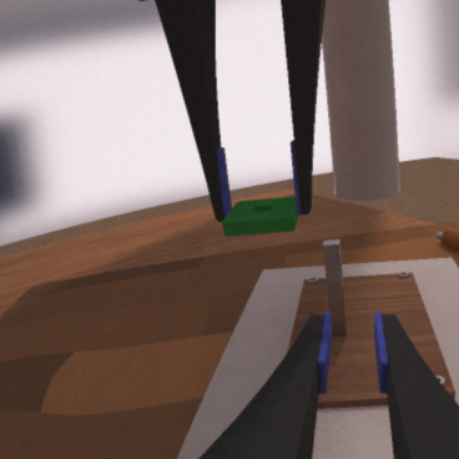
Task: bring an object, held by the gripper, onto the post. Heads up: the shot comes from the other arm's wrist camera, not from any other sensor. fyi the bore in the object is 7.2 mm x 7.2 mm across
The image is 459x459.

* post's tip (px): (331, 242)
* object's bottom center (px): (264, 221)
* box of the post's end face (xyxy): [322, 239, 339, 245]
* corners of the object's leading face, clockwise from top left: (239, 213), (301, 208), (294, 231), (223, 237)
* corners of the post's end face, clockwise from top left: (323, 240), (339, 239), (339, 244), (322, 245)
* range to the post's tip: 17.7 cm
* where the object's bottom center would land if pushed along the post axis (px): (267, 246)
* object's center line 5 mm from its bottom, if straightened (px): (263, 209)

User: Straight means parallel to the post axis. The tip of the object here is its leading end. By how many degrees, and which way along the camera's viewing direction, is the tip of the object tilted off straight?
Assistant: 5.3° away from the camera

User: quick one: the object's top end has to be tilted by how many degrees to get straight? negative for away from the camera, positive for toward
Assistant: -5.3°
